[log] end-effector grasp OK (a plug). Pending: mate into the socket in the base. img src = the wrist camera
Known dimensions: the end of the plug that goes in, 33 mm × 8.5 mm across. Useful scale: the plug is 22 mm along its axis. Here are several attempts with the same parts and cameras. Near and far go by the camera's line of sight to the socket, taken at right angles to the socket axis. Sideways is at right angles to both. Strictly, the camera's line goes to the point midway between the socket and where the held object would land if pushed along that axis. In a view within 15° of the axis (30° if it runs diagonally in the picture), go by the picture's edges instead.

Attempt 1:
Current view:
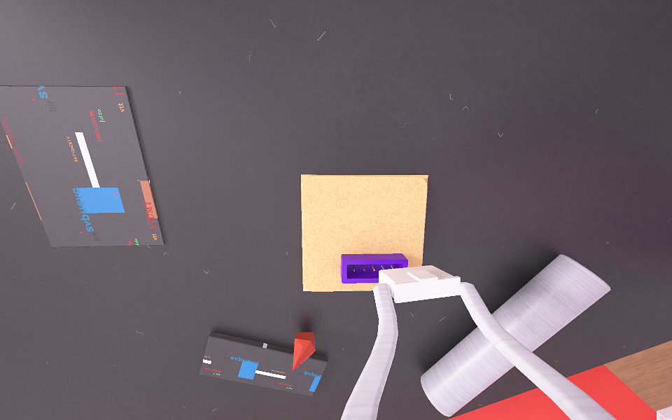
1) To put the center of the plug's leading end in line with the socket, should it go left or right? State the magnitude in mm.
Left, 14.4 mm
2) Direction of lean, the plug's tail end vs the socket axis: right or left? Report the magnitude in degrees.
Right, 13°
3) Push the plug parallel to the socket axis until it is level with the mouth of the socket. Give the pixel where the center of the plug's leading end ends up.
(400, 267)
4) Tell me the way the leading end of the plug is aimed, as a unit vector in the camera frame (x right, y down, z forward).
[-0.25, -0.10, 0.96]
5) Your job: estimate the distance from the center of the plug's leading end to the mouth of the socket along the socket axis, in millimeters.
10.4 mm

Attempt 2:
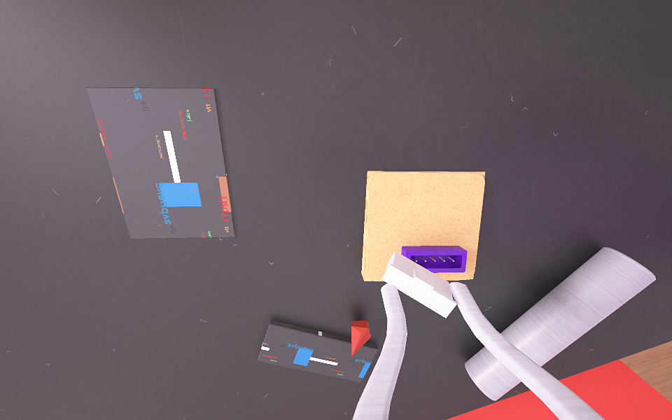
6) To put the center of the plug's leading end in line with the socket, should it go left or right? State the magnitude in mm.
Right, 19.1 mm
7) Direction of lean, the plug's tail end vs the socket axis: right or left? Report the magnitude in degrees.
Left, 19°
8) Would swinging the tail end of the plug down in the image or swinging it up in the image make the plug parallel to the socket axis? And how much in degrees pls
Up, 1°
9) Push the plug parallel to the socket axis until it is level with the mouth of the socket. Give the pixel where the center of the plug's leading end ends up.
(406, 258)
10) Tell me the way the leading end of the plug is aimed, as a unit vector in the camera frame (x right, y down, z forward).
[0.28, -0.21, 0.94]
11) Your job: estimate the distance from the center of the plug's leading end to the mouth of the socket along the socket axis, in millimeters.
20.2 mm

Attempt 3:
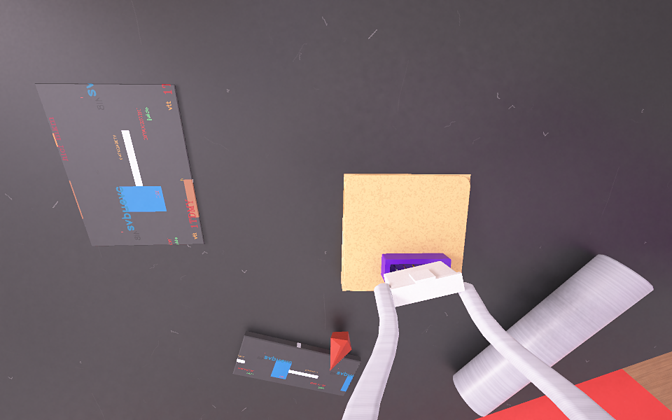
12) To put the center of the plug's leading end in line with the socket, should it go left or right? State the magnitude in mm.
Right, 5.4 mm
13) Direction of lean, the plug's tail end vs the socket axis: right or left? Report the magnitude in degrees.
Left, 1°
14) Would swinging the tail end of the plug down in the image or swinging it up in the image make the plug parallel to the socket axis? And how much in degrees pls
Down, 5°
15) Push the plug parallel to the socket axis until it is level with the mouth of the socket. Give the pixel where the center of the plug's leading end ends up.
(409, 268)
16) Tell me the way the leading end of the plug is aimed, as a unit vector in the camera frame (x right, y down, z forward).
[-0.03, -0.11, 0.99]
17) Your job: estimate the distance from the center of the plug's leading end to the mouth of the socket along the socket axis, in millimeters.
8.3 mm

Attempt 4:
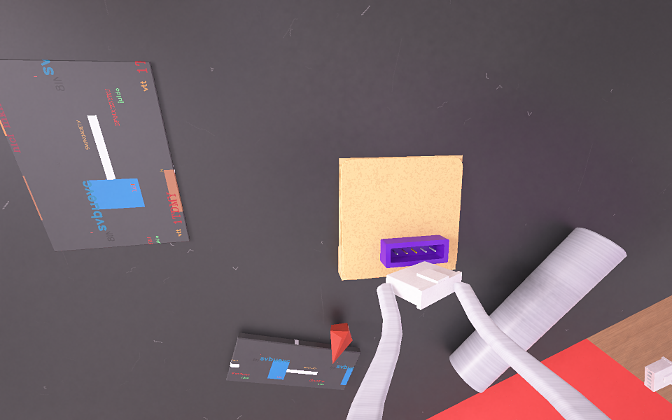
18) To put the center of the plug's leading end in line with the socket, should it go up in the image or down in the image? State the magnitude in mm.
Up, 13.3 mm
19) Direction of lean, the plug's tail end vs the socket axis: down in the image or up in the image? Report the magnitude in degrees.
Up, 19°
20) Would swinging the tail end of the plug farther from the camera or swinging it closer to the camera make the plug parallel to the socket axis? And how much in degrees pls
Closer, 21°
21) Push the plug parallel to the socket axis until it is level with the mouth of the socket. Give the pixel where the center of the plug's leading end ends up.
(398, 266)
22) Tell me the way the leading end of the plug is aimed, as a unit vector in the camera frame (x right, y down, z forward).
[-0.60, -0.14, 0.78]
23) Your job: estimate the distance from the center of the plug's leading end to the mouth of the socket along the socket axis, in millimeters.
10.9 mm

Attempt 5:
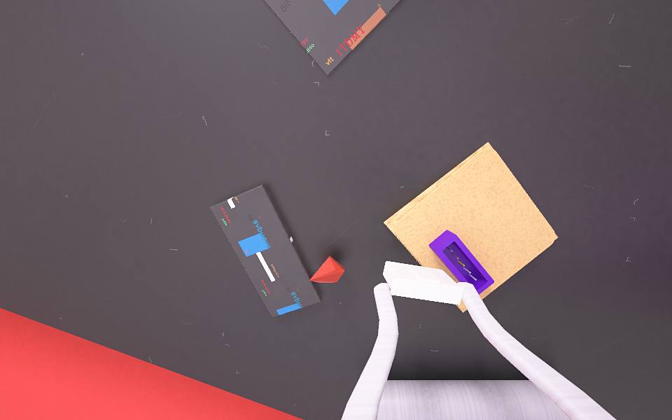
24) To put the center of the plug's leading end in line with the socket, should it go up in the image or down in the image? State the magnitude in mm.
Up, 22.6 mm
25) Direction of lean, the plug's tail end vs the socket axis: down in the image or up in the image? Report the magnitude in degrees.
0°
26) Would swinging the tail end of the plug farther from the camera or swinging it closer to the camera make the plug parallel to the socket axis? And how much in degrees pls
0°
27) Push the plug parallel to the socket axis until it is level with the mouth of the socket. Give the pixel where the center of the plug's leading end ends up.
(411, 270)
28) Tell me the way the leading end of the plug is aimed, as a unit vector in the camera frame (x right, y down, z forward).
[-0.05, -0.19, 0.98]
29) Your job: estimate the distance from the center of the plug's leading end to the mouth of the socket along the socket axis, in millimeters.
2.4 mm

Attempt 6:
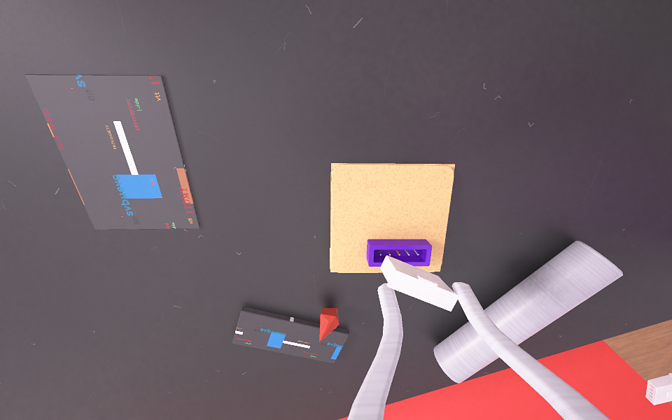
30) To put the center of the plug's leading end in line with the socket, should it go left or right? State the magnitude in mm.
0.0 mm
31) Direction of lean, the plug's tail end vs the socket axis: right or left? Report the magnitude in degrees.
Right, 4°
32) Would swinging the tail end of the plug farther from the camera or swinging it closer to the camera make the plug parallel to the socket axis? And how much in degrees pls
Farther, 5°
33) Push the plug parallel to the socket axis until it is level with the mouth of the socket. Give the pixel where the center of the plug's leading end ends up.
(400, 256)
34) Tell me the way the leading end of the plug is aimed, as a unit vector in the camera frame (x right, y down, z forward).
[-0.05, -0.19, 0.98]
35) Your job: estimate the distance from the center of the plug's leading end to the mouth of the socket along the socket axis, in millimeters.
20.0 mm
